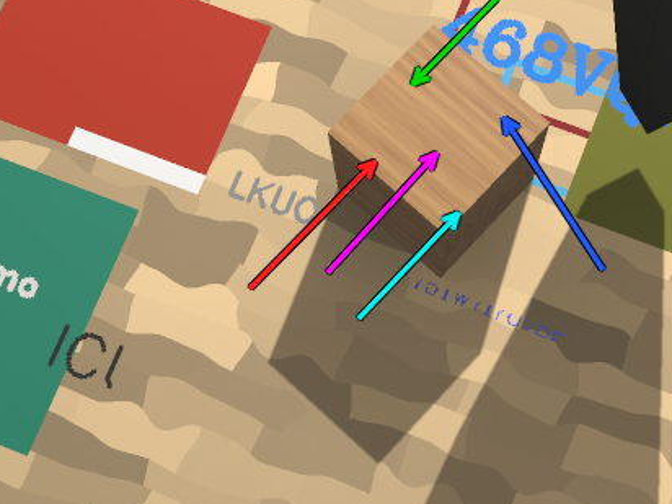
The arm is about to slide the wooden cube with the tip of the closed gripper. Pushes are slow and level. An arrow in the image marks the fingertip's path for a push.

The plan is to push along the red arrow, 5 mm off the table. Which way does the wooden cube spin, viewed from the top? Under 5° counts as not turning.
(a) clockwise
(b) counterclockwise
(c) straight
a
